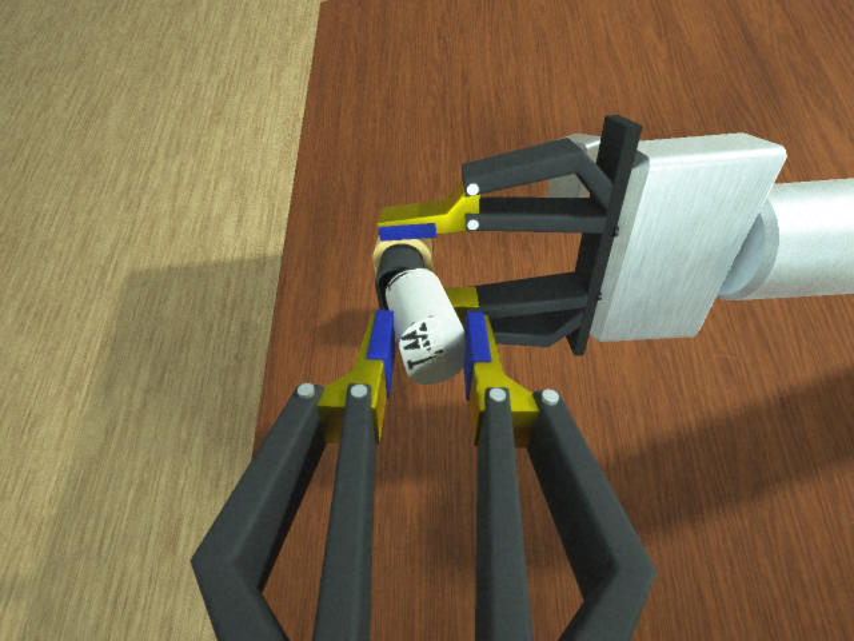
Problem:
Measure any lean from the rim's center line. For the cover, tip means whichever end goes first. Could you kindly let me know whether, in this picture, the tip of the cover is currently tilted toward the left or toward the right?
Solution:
The tip is tilted toward the left.
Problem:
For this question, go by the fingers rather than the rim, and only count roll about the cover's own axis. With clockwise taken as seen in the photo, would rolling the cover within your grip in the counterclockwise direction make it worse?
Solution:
Yes
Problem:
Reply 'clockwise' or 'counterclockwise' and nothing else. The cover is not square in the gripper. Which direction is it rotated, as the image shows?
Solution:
counterclockwise
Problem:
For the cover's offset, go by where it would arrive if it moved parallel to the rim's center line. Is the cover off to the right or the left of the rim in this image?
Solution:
The right
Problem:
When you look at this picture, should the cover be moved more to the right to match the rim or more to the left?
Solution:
left
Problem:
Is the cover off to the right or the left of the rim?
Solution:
It's off to the right.
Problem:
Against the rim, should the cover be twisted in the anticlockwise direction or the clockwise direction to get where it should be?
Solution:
clockwise
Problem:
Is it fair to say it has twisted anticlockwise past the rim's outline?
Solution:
Yes
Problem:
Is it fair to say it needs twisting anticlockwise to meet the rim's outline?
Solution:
No
